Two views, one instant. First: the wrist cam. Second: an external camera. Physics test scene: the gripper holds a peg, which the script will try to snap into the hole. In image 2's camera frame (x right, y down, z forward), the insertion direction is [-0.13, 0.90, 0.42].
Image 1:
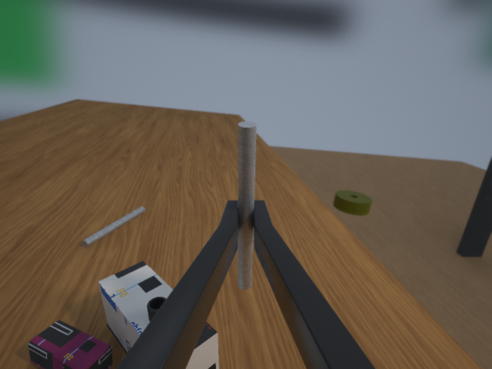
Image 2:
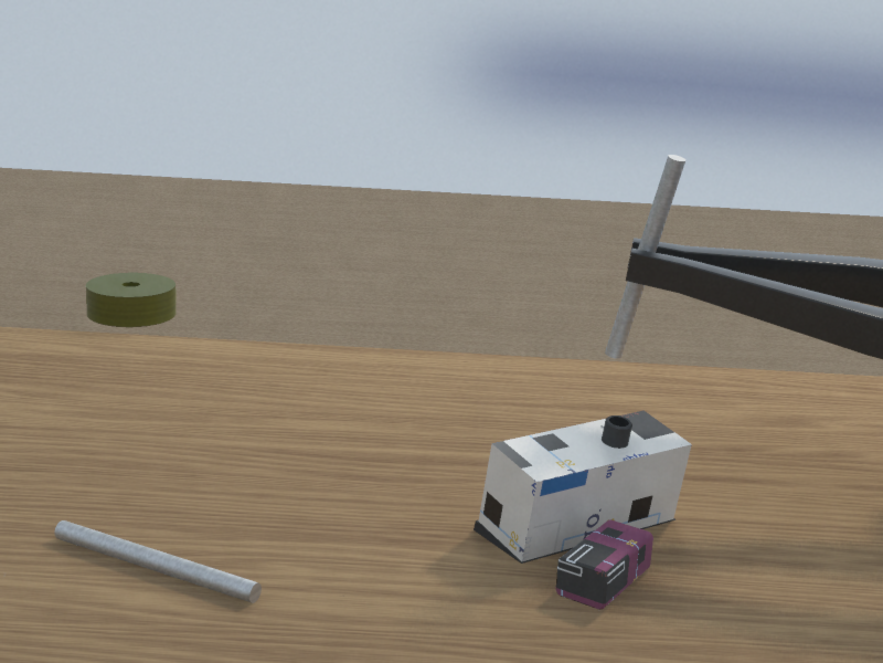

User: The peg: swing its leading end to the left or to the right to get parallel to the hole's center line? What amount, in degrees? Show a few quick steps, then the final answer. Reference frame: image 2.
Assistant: Leading end at (613, 354)
50 mm back along its center line: (655, 224)
If it were straight, that would be at (640, 221)
The difference has a component of 14.9 px to the right
At about 3.01 px/mm, that's 14.9 / 3.01 = 5.0 mm
Its back end leans asin(5.0 / 50) = 6° that way, so its leading end points to the left
Final answer: 6° right
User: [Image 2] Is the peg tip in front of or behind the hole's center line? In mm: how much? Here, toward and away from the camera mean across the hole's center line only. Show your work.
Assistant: Image 2: leading end at (613, 354), hole at (619, 421)
Image 1: leading end at (244, 284), hole at (157, 303)
Let g be the gap along the axis, d the offset away from image 2's camera, and s the offset to the right in image 2
s ≈ -6.6 mm
In image 2 it looks 22.5 mm out along the axis: 0.89 g + 0.46 d = 22.5
In image 1 it looks 37.6 mm across the axis (right is positive): 0.93 d - 0.36 s = 37.6
Solving: g = 5.7 mm, d = 37.9 mm
Final answer: 37.9 mm behind
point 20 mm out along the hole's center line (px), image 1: (152, 266)
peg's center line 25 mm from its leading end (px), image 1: (245, 240)
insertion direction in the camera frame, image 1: [-0.01, 0.91, 0.42]
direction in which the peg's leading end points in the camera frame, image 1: [-0.01, 0.86, 0.51]
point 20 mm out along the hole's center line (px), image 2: (630, 367)
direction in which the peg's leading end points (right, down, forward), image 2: [-0.23, 0.88, 0.43]
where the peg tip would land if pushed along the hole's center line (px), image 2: (609, 369)
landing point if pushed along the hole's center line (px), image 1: (244, 294)
